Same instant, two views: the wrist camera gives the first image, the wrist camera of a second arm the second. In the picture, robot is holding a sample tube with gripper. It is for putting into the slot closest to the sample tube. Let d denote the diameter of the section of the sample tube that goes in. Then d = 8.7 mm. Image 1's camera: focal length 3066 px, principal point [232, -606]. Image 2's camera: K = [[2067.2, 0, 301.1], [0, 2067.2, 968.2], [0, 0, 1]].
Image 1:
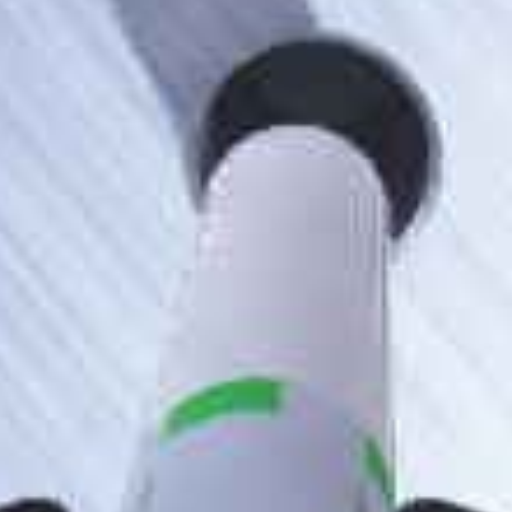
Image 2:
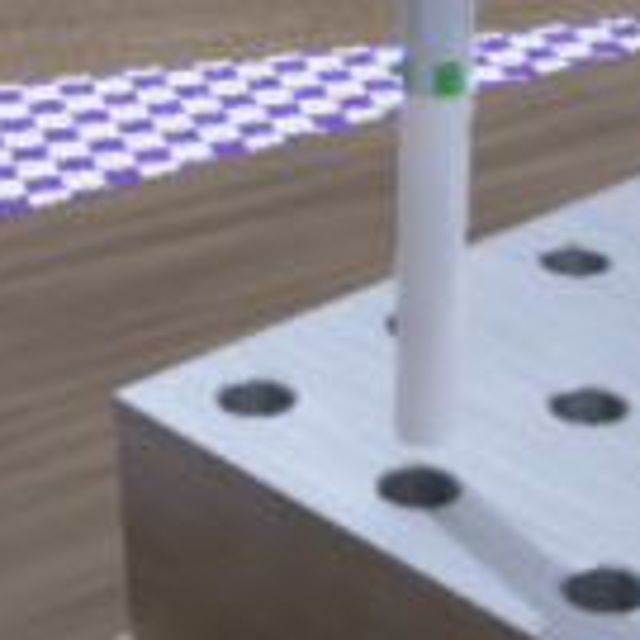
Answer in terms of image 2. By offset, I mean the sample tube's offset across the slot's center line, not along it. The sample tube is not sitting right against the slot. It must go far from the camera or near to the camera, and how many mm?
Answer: Near to the camera, by 1.3 mm.
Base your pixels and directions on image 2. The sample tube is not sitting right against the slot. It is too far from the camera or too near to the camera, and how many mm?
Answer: Too far from the camera, by 1.3 mm.
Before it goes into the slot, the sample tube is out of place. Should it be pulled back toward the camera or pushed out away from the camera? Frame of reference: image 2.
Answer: Pulled back
